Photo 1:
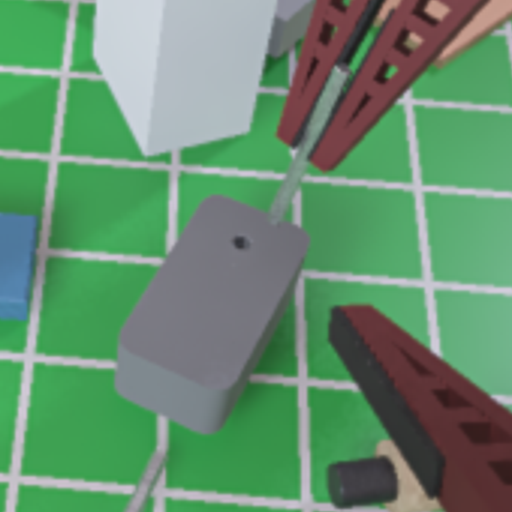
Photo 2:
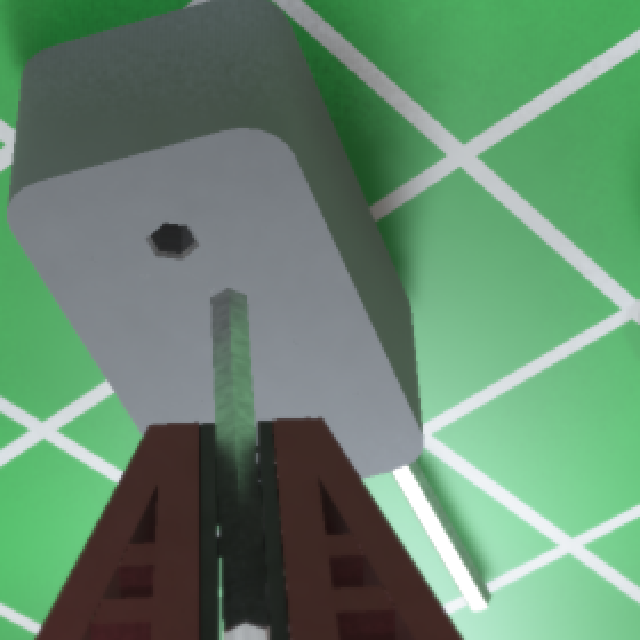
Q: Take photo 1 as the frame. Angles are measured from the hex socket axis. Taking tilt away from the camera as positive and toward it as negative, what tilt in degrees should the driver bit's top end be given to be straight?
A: -10°

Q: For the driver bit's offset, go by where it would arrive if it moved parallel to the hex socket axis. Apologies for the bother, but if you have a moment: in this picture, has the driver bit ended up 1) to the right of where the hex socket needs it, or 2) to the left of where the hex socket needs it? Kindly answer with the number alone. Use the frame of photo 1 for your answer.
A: 1

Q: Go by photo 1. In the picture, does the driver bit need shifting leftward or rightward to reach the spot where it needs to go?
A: It needs shifting leftward.

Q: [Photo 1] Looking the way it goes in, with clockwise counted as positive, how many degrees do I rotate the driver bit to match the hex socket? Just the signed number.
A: -17

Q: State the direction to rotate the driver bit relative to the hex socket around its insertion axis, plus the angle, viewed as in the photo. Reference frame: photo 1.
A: counterclockwise, 17°

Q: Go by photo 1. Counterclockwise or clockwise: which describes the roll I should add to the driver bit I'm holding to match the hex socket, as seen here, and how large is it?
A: Counterclockwise, 17°.

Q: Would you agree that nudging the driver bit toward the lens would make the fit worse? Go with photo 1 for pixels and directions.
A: Yes

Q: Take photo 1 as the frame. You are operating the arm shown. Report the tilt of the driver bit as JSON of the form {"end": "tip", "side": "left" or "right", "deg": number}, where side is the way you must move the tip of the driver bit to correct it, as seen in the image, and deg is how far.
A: {"end": "tip", "side": "right", "deg": 8}
